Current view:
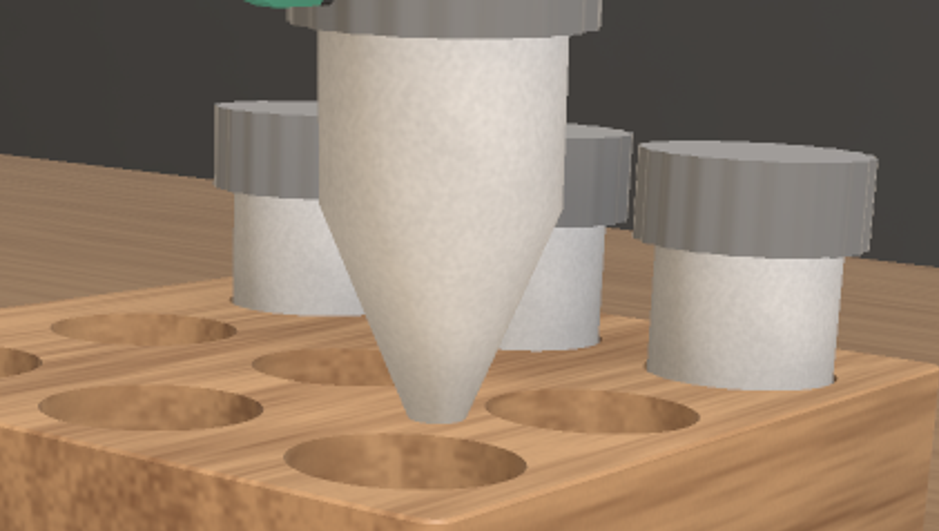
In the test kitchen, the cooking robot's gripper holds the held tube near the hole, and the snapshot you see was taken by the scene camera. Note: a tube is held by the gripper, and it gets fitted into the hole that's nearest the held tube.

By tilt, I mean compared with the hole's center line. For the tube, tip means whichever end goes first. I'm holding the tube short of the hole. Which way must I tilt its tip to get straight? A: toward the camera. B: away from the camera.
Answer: A
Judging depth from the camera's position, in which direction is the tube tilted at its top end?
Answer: Toward the camera's position
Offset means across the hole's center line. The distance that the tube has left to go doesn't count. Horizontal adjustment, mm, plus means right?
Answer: -3.4 mm
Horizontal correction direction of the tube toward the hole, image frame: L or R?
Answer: L
